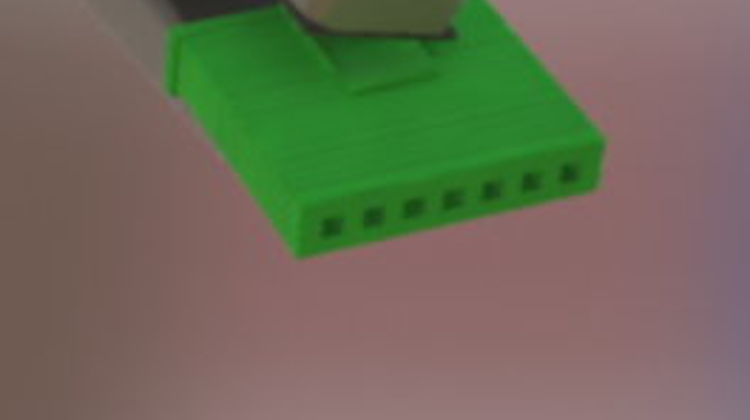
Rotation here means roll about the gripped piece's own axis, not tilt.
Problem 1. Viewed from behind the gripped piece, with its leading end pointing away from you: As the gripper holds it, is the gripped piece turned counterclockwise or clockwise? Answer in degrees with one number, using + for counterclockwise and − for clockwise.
-15

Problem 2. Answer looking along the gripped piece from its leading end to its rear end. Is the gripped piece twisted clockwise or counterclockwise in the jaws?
counterclockwise

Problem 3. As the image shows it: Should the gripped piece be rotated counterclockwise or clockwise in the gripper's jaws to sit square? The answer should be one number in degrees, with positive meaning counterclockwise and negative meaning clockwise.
-15

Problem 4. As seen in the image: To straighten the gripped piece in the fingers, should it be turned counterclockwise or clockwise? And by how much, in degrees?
clockwise, 15 degrees
